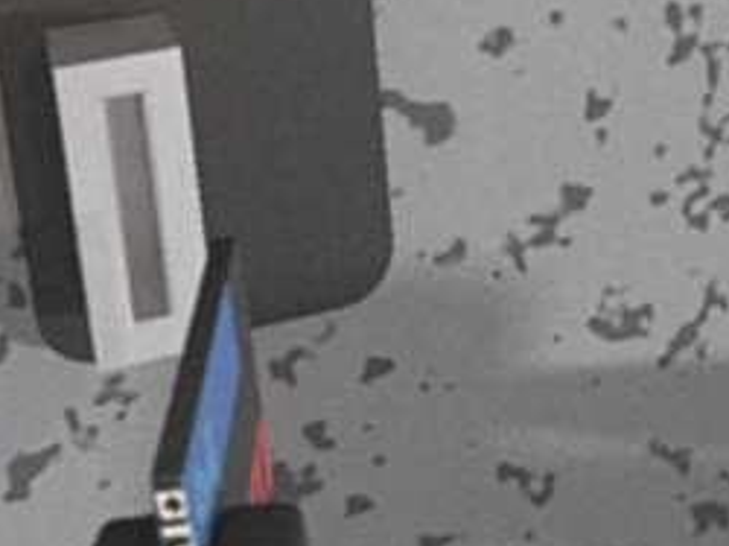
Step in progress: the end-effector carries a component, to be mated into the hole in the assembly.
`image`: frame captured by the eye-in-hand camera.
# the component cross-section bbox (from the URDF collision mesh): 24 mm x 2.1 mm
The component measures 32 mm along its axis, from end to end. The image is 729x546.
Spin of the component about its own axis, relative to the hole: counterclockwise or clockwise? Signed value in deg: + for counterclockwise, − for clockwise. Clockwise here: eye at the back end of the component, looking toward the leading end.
+2
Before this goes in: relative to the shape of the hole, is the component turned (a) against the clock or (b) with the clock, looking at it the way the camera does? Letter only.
a
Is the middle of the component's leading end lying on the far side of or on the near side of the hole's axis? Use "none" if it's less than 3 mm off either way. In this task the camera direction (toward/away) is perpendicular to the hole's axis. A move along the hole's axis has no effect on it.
none
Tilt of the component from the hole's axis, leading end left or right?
Right
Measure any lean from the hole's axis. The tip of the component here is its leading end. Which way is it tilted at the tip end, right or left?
right
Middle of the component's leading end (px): (244, 368)
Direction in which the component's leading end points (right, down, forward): [-0.01, -0.22, 0.97]
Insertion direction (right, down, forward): [-0.29, -0.20, 0.94]
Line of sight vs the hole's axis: 25°
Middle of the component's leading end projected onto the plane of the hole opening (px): (178, 195)
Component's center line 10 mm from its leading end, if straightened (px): (269, 434)
